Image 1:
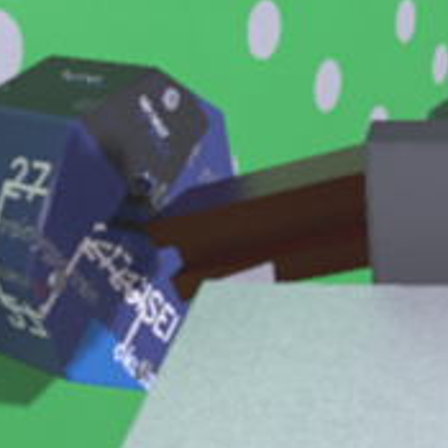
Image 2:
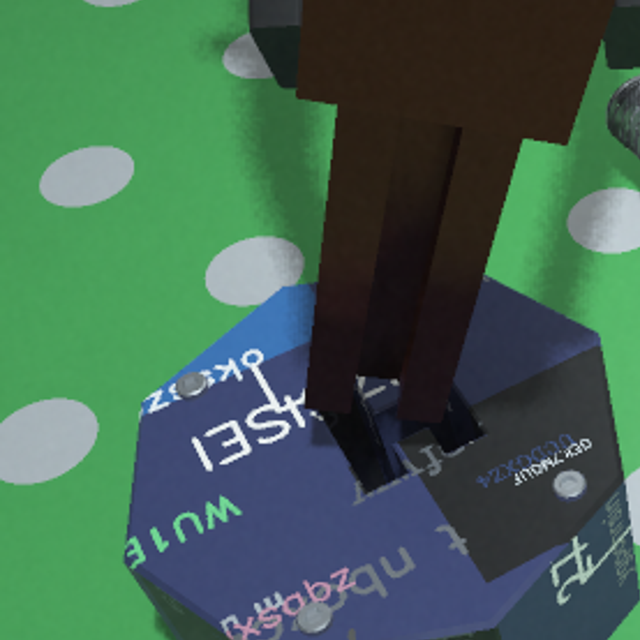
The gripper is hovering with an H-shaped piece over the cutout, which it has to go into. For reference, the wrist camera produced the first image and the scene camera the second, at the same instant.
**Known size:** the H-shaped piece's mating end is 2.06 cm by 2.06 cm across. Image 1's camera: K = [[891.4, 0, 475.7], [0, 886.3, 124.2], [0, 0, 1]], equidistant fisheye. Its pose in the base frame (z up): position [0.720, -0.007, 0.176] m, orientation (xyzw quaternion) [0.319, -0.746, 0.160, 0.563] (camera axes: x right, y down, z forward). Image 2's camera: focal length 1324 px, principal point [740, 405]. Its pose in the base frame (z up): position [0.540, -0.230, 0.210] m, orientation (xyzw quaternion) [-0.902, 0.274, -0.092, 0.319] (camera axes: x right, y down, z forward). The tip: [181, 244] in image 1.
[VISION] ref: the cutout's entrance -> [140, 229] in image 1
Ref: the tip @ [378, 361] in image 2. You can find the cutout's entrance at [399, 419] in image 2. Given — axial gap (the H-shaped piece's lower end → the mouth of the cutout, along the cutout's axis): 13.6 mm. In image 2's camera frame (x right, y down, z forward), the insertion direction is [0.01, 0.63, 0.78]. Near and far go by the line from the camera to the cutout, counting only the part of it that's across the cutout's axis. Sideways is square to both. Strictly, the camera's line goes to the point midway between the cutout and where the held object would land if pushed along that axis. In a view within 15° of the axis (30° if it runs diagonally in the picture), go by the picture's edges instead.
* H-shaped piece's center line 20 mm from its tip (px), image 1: [251, 229]
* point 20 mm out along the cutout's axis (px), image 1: [206, 245]
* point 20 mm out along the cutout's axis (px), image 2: [372, 338]
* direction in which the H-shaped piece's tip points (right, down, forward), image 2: [-0.32, 0.49, 0.81]
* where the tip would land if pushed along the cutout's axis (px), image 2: [396, 414]
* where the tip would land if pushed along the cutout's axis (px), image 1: [138, 234]

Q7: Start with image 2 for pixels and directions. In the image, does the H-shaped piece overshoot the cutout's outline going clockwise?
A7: Yes.

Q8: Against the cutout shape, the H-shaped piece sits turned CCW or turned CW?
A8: CW

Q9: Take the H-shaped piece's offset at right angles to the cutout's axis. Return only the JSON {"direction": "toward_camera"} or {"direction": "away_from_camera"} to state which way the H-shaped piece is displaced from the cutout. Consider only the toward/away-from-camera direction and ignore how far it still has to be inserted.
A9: {"direction": "away_from_camera"}

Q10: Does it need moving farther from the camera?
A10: No.

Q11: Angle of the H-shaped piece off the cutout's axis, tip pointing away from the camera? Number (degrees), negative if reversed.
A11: 15

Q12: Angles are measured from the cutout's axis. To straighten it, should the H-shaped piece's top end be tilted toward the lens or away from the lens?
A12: Away from the lens, 15 degrees.

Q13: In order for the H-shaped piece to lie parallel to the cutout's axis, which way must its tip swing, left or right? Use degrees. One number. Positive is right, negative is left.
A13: 15

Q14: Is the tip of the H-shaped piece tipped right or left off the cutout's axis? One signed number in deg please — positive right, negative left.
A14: -15

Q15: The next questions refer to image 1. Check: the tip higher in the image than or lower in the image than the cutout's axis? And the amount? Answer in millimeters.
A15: 1 mm lower

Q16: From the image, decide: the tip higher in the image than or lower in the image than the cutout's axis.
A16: lower
